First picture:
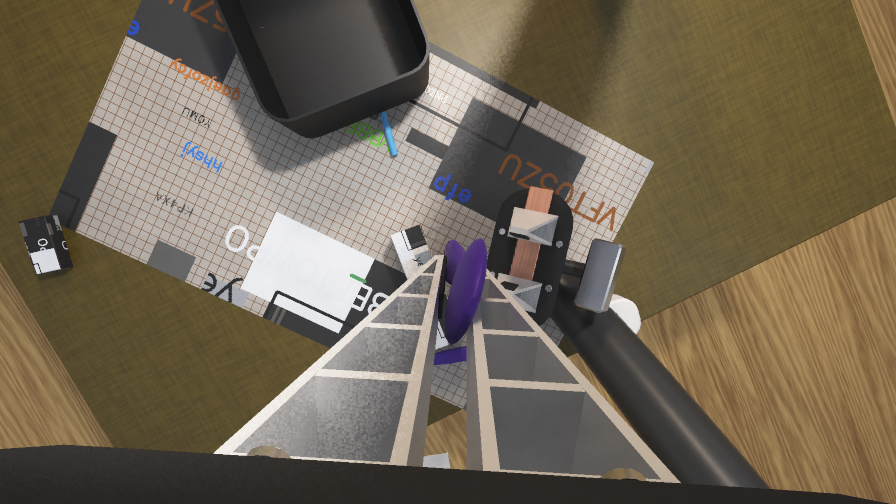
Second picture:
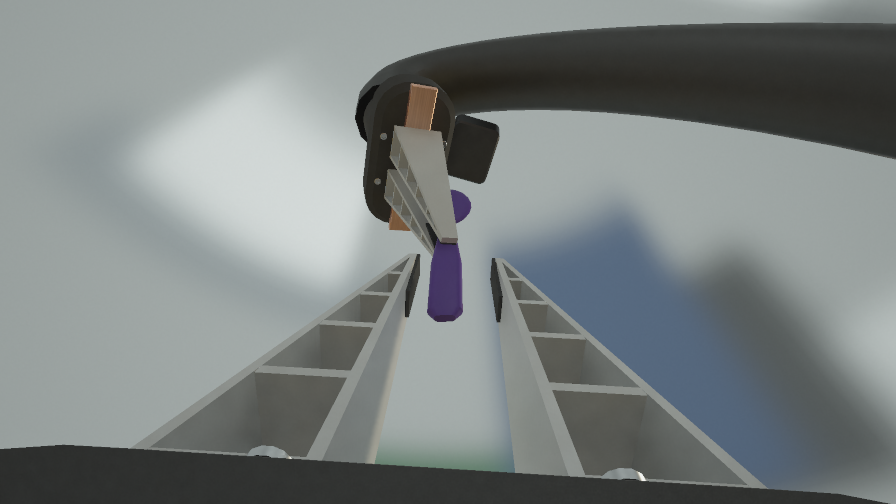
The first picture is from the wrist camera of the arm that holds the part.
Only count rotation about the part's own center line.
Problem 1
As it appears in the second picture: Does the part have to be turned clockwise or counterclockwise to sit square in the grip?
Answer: clockwise
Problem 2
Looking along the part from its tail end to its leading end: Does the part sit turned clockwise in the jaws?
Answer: yes
